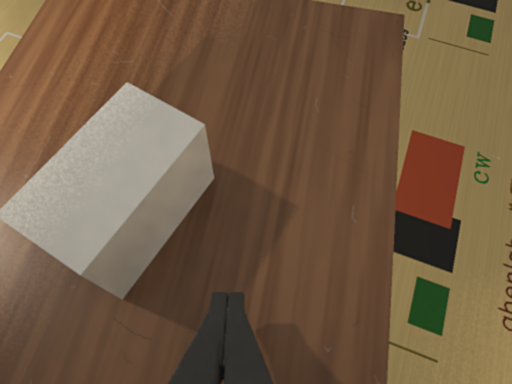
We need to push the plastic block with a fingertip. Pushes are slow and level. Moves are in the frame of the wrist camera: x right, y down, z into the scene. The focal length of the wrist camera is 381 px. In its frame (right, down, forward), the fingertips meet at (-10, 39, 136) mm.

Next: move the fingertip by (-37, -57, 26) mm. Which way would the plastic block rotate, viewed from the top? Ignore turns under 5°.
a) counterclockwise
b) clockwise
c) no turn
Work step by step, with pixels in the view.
The push goes from (228, 300) to (145, 149).
In the view, it goes mostly up.
The center of mass is at (124, 193).
The push's line passes right of the center of mass.
Pushing up, right of the center of mass, turns it counterclockwise.
Answer: a
